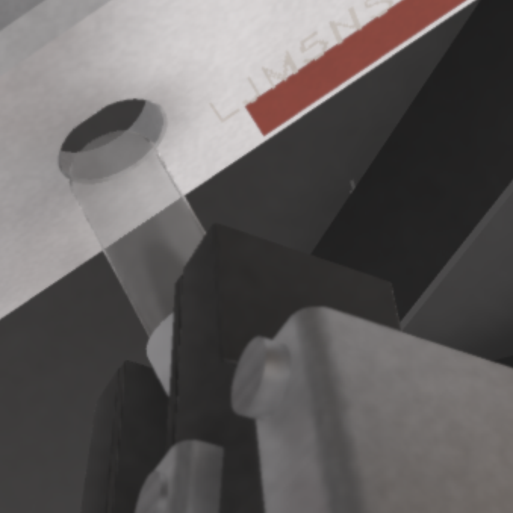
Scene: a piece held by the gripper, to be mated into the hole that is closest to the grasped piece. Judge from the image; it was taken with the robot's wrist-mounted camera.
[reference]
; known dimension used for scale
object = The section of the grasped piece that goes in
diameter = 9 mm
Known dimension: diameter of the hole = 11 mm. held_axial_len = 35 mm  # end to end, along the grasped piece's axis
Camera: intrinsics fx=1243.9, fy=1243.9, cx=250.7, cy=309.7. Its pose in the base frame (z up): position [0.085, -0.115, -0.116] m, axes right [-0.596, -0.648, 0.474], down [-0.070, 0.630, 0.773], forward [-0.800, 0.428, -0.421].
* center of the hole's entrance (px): [113, 142]
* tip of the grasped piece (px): [109, 161]
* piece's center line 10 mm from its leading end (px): [152, 239]
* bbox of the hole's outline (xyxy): [61, 100, 164, 181]
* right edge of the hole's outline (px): [162, 113]
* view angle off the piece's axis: 54°
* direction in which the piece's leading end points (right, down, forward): [-0.45, -0.77, 0.45]
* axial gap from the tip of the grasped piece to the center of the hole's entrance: 1.8 mm
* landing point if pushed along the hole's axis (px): [101, 148]
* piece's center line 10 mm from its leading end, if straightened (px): [155, 239]
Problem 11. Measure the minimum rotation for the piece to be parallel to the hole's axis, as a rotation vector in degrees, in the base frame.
[0, -2, 0]
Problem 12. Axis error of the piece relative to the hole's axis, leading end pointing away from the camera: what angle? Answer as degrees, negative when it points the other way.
+2
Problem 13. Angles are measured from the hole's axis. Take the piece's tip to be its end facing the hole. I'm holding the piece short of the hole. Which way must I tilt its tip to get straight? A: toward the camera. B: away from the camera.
A
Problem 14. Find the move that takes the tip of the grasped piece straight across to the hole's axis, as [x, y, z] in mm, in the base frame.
[-0.8, -1.0, 0.0]
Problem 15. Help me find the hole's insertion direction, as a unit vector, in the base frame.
[0.00, 0.00, -1.00]
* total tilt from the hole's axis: 2°
